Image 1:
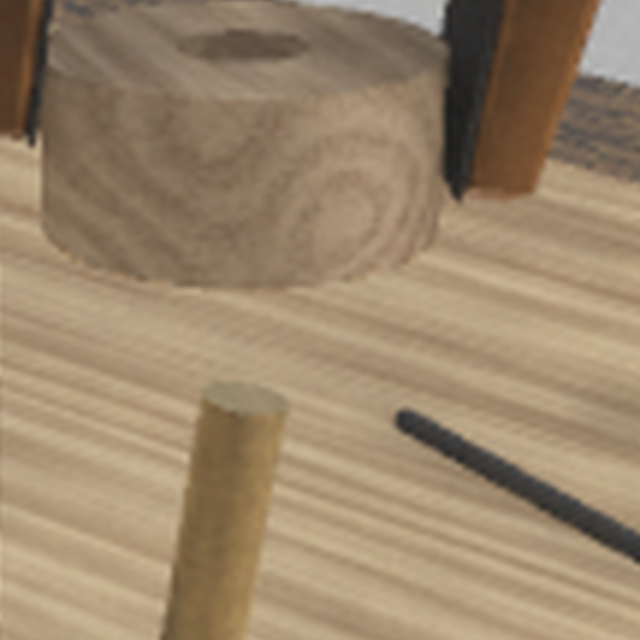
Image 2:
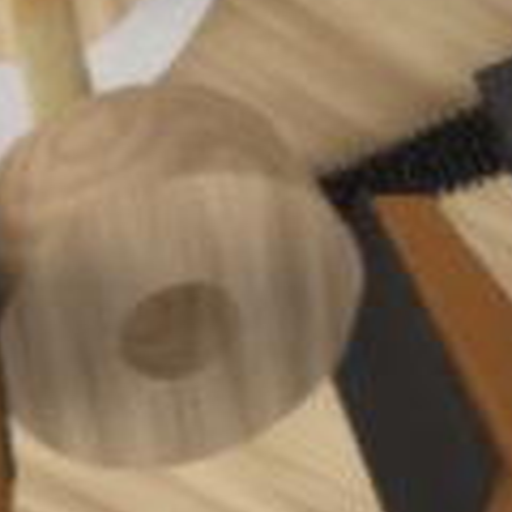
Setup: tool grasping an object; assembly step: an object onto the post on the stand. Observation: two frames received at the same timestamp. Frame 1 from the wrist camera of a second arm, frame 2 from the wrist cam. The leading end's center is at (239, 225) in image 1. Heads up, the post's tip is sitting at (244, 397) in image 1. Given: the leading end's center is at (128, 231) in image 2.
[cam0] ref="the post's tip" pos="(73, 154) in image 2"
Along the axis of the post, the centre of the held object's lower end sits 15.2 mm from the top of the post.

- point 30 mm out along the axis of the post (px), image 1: (305, 46)
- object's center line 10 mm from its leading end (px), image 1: (241, 105)
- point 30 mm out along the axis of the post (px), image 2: (117, 349)
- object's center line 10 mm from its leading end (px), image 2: (162, 298)
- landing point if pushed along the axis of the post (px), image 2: (105, 141)
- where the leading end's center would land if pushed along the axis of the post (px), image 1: (210, 400)
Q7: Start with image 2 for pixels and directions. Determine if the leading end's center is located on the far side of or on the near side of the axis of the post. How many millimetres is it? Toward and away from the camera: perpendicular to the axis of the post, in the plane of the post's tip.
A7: near side, 0.6 mm
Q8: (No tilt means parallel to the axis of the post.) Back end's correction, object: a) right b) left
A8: b
